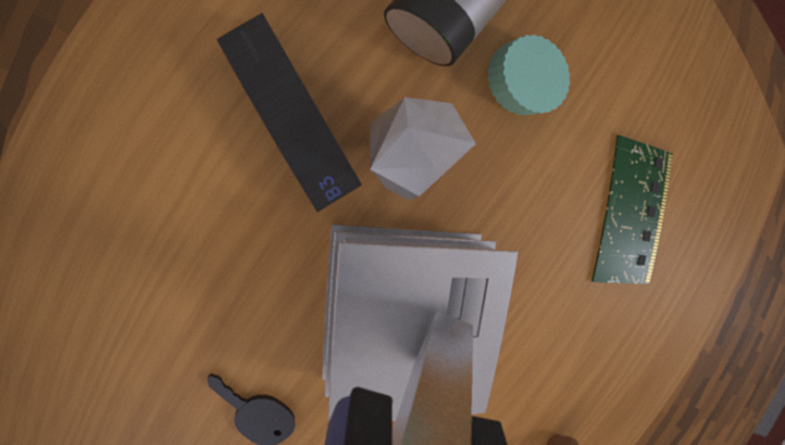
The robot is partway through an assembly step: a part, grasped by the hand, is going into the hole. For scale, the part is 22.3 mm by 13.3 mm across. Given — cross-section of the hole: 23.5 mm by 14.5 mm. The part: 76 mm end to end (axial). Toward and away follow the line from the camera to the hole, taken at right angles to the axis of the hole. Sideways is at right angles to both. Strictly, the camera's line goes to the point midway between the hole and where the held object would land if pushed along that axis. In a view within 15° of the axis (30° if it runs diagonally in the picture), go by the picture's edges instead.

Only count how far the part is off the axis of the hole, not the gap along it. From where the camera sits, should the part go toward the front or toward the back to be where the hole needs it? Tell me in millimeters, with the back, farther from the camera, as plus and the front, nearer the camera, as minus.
-1.7 mm
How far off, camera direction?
1.7 mm too far from the camera.
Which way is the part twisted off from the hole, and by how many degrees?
Clockwise, 14°
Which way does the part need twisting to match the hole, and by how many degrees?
Counterclockwise, 14°
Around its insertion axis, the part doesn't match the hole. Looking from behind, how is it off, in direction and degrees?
Clockwise by 14°
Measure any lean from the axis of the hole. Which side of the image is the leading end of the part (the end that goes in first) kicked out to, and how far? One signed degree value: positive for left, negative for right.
-16°
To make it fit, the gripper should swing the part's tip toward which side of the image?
Left
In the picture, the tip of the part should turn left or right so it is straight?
left
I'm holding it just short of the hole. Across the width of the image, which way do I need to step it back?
To the right.
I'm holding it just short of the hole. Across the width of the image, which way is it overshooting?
To the left.
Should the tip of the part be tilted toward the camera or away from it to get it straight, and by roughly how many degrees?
Toward the camera, 18°
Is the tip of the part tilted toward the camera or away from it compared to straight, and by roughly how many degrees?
Away from the camera, 18°
